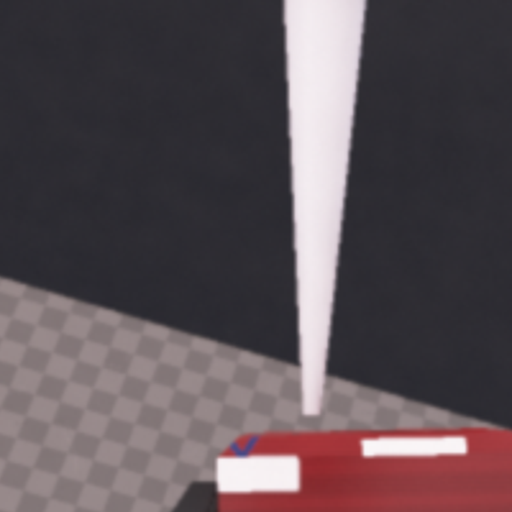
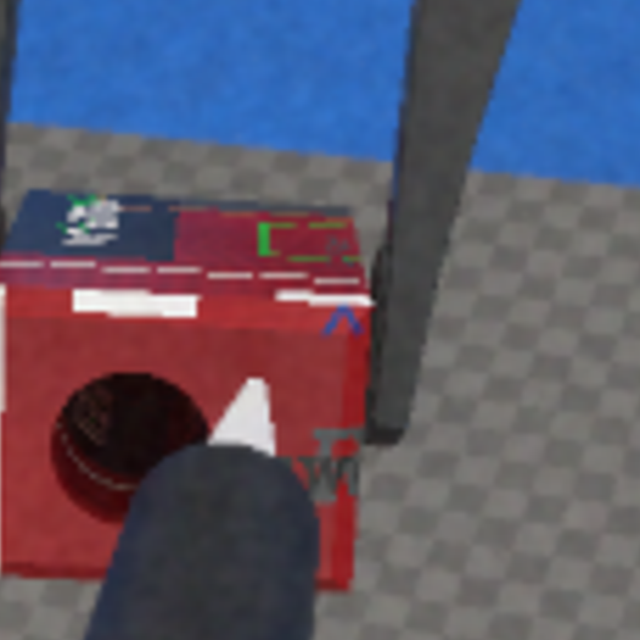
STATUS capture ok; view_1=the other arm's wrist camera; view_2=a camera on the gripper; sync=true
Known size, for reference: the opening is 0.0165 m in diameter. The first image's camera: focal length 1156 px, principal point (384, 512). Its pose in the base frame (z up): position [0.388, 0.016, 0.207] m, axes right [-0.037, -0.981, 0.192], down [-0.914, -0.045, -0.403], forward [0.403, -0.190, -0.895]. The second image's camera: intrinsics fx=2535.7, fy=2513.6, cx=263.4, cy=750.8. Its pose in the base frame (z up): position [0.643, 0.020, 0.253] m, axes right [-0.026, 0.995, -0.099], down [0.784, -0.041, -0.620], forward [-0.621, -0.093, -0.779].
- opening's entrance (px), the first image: (403, 431)
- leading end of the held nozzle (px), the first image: (311, 414)
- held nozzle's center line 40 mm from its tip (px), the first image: (322, 86)
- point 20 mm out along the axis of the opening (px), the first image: (400, 279)
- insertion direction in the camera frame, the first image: [0.02, 1.00, 0.09]
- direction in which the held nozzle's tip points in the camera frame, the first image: [-0.04, 0.99, 0.11]
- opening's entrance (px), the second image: (131, 450)
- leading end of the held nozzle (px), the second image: (255, 386)
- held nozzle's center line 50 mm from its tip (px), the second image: (225, 524)
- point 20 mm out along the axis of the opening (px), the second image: (123, 508)
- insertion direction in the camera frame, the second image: [-0.01, -0.39, 0.92]
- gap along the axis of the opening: 3 mm
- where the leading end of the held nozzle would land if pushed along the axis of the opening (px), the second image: (255, 380)
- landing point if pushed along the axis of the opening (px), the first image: (312, 434)
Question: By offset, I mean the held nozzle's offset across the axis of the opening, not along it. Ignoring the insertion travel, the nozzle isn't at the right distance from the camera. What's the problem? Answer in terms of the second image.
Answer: It's too close to the camera.
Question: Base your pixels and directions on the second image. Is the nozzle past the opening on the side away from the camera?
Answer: No
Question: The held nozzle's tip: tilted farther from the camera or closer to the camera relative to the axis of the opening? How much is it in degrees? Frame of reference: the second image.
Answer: farther, 1.3°
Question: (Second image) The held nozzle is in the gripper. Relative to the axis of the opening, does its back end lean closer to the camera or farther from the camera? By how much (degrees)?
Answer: closer, 1.3°
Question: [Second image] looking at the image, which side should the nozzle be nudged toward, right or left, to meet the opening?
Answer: left
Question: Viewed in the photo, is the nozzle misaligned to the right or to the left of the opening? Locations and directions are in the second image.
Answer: Right
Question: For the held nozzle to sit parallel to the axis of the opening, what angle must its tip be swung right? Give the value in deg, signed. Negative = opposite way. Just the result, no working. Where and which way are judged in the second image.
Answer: -3.2
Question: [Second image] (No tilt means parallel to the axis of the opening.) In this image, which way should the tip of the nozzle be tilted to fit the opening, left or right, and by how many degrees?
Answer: Left, 3.2 degrees
